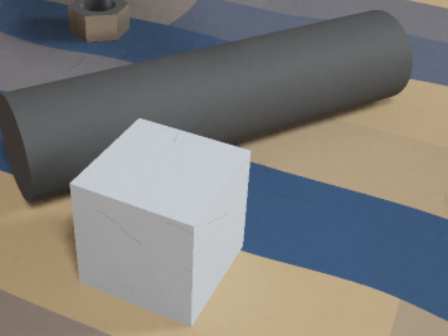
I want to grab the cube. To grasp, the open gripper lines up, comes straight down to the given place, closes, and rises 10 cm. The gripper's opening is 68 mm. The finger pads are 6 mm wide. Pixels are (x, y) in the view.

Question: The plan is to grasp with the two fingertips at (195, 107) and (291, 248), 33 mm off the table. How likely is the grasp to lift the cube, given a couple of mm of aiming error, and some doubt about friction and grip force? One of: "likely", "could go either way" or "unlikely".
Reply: unlikely
